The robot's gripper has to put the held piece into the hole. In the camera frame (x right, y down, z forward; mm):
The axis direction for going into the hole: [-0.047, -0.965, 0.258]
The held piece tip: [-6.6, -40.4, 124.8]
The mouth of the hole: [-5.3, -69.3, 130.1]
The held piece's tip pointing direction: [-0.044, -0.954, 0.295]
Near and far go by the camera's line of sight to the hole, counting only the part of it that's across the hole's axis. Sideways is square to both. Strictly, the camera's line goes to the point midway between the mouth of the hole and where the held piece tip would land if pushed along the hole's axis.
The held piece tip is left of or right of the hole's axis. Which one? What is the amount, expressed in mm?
Left, 3 mm
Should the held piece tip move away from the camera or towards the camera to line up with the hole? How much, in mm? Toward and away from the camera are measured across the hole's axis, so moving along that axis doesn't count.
Towards, 2 mm
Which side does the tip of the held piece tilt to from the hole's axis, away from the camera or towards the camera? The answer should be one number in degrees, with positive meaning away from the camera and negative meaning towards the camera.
2
